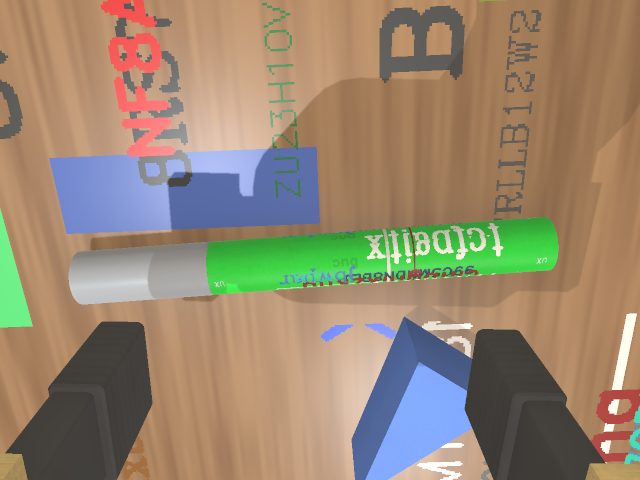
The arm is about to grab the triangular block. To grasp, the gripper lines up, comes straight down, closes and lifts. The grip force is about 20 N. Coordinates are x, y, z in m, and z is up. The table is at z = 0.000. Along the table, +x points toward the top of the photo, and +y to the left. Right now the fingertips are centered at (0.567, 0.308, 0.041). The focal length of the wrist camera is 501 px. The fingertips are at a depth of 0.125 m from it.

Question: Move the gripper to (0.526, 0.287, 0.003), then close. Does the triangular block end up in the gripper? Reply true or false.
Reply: true

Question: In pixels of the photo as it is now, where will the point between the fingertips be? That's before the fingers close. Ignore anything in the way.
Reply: (373, 401)

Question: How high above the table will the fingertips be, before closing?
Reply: 0.003 m

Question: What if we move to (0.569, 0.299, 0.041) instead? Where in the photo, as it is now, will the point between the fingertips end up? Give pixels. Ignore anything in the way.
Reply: (347, 363)
